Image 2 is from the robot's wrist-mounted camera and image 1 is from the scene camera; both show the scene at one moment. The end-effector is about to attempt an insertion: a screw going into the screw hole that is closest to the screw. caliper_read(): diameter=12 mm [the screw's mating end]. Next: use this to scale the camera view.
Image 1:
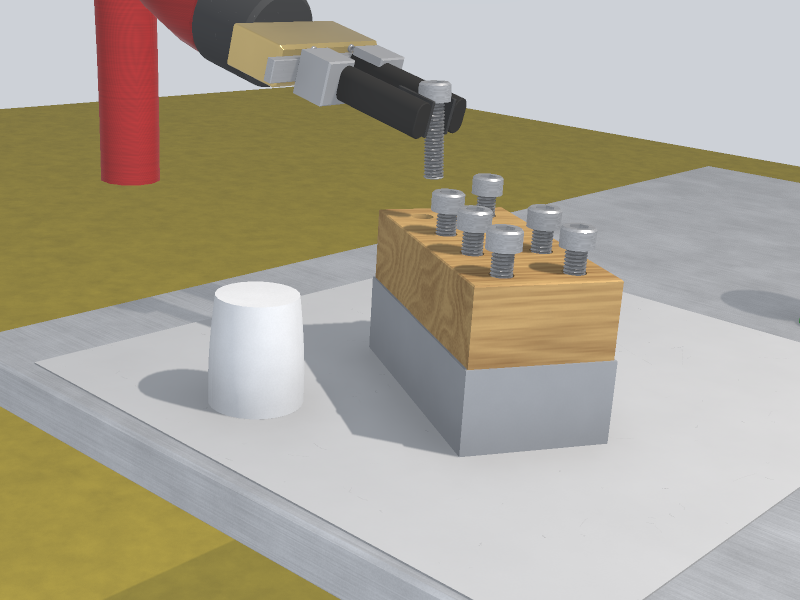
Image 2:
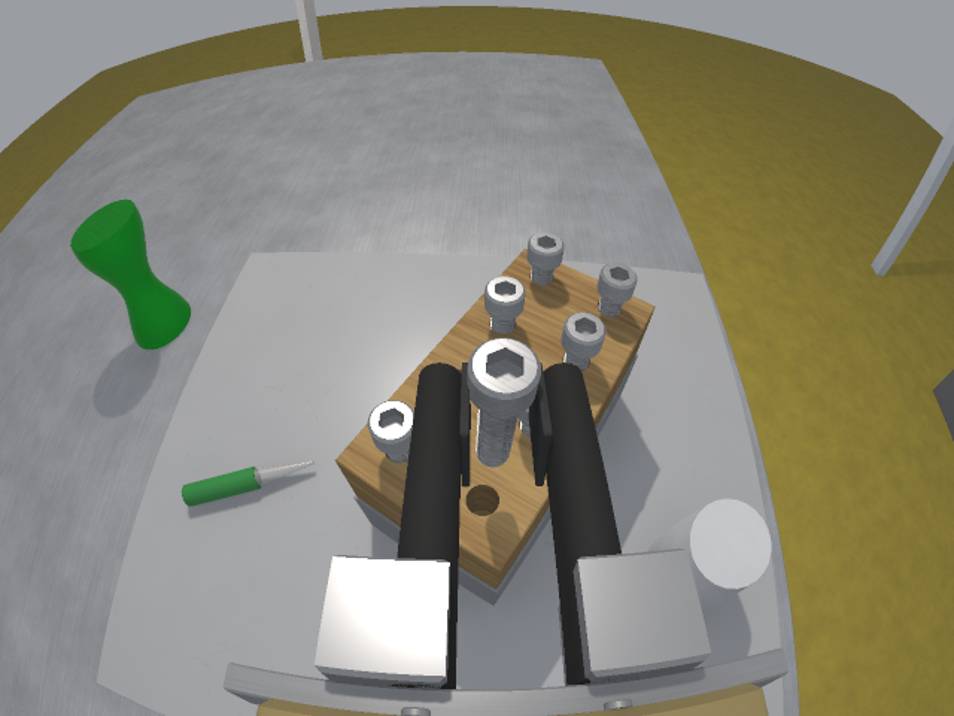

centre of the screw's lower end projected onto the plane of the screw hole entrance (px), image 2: (490, 479)

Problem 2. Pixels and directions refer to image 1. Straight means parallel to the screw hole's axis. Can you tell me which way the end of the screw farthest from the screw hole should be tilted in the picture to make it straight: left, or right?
Right
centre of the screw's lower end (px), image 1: (433, 177)

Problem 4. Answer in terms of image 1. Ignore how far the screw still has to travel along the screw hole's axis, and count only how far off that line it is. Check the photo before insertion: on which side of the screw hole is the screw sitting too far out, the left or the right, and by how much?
The right, 4.9 mm

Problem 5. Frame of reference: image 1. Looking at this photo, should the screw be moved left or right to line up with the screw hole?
It should be moved left.
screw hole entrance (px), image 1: (422, 216)
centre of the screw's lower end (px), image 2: (492, 452)
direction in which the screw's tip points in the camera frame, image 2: [-0.03, 0.56, 0.82]

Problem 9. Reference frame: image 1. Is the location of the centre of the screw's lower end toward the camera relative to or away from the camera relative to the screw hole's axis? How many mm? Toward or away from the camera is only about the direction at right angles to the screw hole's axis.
7.8 mm toward

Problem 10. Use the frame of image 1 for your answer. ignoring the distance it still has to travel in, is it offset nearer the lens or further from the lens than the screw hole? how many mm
nearer the lens, 7.8 mm
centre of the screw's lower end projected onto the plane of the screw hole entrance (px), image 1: (430, 220)
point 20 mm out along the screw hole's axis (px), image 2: (483, 481)
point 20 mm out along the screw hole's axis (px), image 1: (424, 183)
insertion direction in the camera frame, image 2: [0.00, 0.60, 0.80]
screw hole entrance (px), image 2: (482, 500)
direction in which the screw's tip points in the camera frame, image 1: [-0.01, 0.95, 0.30]
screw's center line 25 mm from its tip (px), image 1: (434, 134)
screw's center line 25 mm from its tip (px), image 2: (497, 419)

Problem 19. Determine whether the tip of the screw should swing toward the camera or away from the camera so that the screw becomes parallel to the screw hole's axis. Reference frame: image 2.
toward

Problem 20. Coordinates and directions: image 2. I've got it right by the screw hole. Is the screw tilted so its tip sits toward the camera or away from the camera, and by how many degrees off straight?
Tip away from the camera, 2°
